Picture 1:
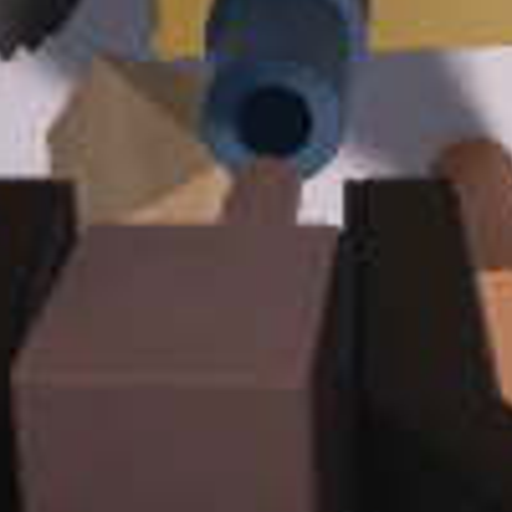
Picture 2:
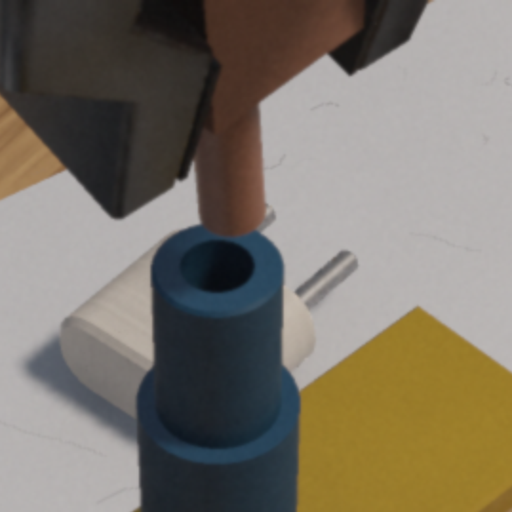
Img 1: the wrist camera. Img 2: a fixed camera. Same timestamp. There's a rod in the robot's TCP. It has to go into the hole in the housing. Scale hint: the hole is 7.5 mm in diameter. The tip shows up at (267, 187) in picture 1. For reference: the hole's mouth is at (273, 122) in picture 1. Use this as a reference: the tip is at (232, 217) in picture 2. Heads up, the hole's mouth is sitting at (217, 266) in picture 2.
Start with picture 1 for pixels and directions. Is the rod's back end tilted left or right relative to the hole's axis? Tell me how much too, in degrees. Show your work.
Tip at (267, 187)
30 mm back along its center line: (205, 387)
If it were straight, that would be at (236, 386)
The difference has a component of 30.2 px left
At about 14.39 px/mm, that's 30.2 / 14.39 = 2.1 mm
Its back end leans asin(2.1 / 30) = 4° that way, so its tip points right
Final answer: left, 4°

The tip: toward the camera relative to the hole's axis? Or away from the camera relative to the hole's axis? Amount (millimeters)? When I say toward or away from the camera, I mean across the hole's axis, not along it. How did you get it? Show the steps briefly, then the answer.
Picture 1: tip at (267, 187), hole at (273, 122)
Picture 2: tip at (232, 217), hole at (217, 266)
Let g be the gap along the axis, d the offset away from picture 1's camera, and s the offset to the right in picture 1
s ≈ 0.4 mm
In picture 1 it looks 5.5 mm out along the axis: 0.41 g + 0.91 d = 5.5
In picture 2 it looks 4.7 mm out along the axis: 0.7 g - 0.6 d + 0.38 s = 4.7
Solving: g = 8.4 mm, d = 2.2 mm
Final answer: away, 2.2 mm
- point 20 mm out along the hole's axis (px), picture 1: (256, 228)
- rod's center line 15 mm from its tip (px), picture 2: (224, 105)
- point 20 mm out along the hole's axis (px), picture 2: (216, 114)
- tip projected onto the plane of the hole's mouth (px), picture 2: (232, 278)
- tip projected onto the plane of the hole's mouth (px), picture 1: (273, 145)
